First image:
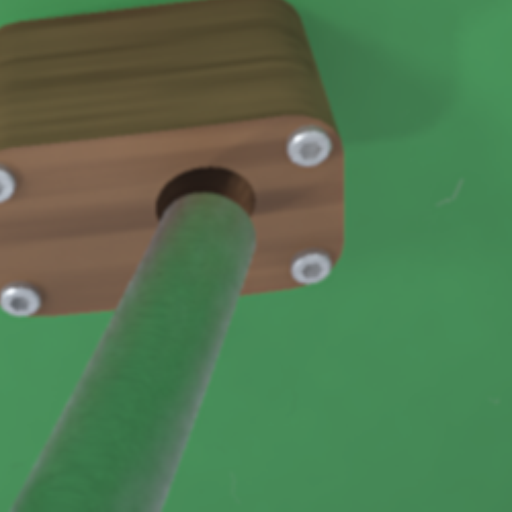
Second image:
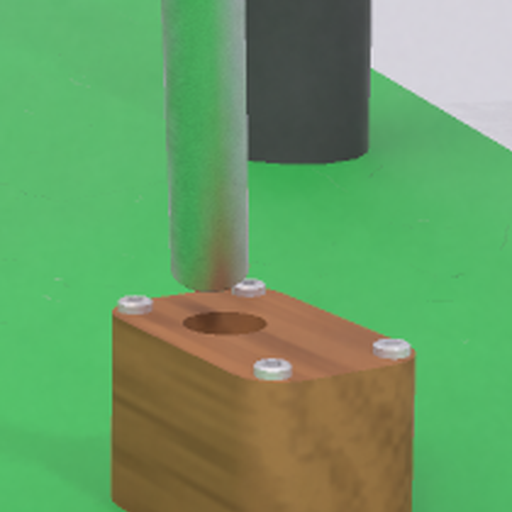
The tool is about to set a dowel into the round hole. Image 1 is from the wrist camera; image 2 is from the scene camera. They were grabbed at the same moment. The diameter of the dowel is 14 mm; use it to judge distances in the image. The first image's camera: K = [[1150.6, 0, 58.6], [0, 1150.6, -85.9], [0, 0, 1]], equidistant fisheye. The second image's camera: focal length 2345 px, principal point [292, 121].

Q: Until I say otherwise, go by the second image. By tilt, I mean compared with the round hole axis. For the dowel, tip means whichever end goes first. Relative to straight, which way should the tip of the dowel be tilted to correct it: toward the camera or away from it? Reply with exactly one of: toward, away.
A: toward
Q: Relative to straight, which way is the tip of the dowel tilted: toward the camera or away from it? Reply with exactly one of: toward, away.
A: away
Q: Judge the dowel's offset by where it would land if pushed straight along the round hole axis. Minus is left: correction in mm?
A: 2.7 mm
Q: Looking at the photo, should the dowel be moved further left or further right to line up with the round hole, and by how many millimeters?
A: Further right, 2.7 mm
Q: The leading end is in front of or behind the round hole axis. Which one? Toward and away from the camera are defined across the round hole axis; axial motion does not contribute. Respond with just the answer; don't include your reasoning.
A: in front
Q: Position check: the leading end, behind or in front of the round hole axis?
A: in front
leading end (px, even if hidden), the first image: [209, 232]
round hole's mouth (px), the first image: [205, 205]
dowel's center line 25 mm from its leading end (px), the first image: [167, 330]
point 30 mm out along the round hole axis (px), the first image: [226, 350]
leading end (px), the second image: [210, 273]
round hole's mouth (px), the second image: [224, 323]
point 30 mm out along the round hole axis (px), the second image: [227, 160]
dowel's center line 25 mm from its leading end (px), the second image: [207, 155]
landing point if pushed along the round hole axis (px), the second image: [209, 326]
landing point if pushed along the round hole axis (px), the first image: [203, 189]
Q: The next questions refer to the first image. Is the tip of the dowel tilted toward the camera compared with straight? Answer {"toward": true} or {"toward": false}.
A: {"toward": false}
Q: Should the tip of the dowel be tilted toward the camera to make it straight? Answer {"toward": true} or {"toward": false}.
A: {"toward": true}
